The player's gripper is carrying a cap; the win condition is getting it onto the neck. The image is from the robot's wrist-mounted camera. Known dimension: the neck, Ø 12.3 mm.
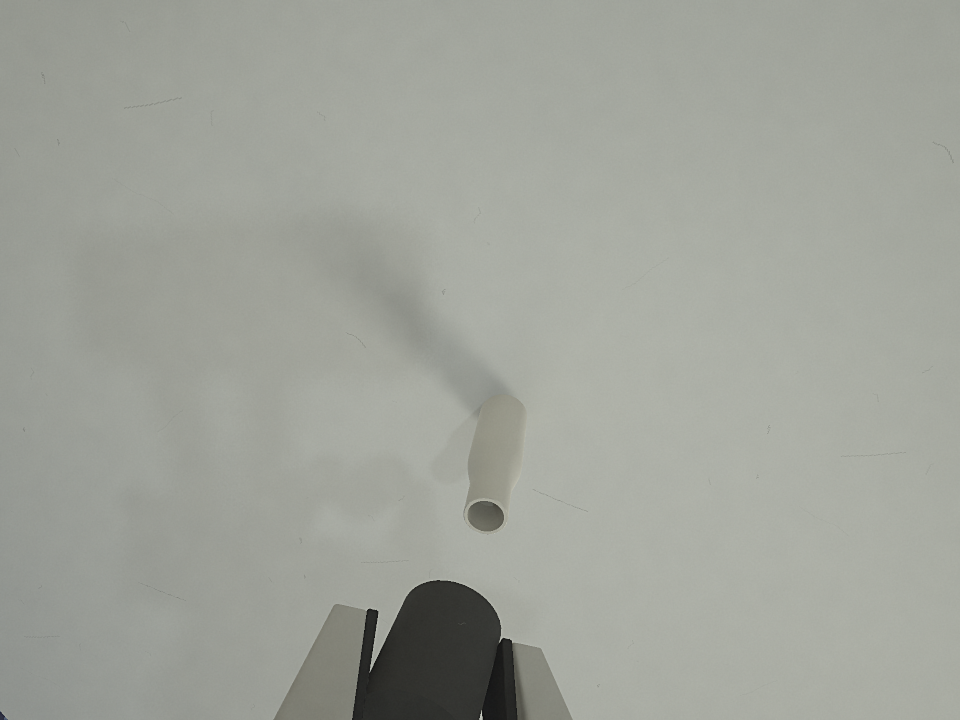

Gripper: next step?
Tilt the cap's rear end 7 deg to the right, pivoting on its leading end. Shift the cap 3 mm to the right and 18 mm away from the viewer. Then push it straight on.
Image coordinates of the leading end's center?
(451, 620)
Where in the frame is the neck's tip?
(485, 516)
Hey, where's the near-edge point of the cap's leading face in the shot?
(458, 581)
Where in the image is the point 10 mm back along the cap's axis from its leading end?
(434, 666)
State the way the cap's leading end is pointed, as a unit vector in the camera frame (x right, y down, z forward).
[0.23, -0.35, 0.91]
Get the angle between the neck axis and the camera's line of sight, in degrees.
37
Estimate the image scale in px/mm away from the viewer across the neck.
3.0
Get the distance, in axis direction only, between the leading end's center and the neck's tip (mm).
55
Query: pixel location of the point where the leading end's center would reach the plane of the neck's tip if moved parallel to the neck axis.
(485, 457)
